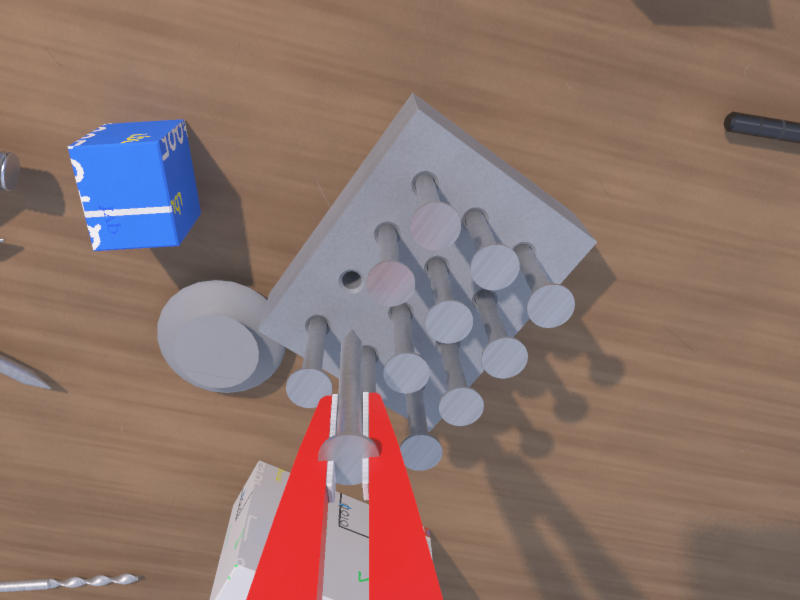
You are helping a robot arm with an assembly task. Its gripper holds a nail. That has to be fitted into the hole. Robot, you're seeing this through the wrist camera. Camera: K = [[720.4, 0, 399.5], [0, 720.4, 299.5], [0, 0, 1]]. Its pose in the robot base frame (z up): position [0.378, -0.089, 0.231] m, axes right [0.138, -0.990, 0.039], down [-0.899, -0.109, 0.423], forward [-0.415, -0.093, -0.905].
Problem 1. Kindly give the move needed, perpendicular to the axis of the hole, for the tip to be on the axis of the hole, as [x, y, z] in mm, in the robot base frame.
[1.4, 0.9, 0.0]
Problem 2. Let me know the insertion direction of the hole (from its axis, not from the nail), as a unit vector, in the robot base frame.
[0.00, 0.00, -1.00]
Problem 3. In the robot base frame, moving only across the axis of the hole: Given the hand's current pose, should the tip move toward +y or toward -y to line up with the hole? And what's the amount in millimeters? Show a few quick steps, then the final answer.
Move to the right ≈ -0.9 mm, along [0.07, -1.00, 0.00]
Move further from the camera ≈ -1.5 mm, along [-1.00, -0.07, 0.00]
y: -0.9 × -1.0 + -1.5 × -0.07 = 1.0 mm
Answer: 1.0 mm +y
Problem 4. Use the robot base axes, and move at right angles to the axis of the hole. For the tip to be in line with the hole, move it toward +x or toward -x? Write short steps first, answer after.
Move to the right ≈ -0.9 mm, along [0.07, -1.00, 0.00]
Move further from the camera ≈ -1.5 mm, along [-1.00, -0.07, 0.00]
x: -0.9 × 0.07 + -1.5 × -1.0 = 1.4 mm
Answer: +x
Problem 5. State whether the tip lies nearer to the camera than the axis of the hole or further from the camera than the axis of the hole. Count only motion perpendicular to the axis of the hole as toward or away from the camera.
Further
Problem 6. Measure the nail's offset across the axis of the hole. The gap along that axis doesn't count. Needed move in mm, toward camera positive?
1.5 mm
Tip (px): (352, 330)
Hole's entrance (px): (351, 281)
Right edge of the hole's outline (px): (361, 282)
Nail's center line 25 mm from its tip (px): (351, 379)
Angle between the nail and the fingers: 3°
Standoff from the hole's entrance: 29.6 mm
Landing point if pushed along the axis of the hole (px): (354, 286)
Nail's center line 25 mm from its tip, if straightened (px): (350, 379)
